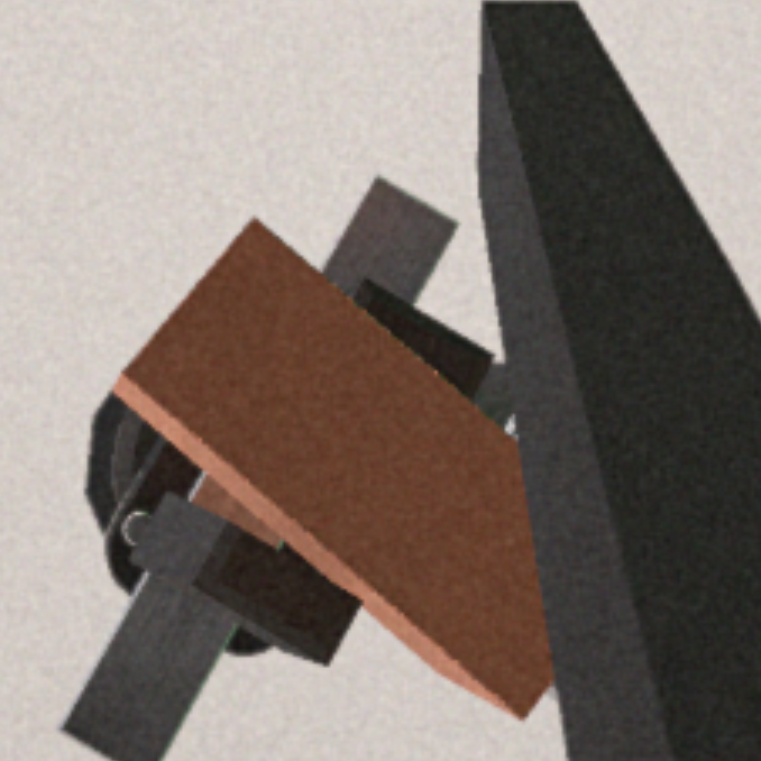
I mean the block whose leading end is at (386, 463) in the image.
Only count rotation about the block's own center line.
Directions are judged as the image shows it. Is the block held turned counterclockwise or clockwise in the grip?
clockwise

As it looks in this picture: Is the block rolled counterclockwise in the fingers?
no

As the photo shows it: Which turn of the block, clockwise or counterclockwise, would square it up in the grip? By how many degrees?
counterclockwise, 10°
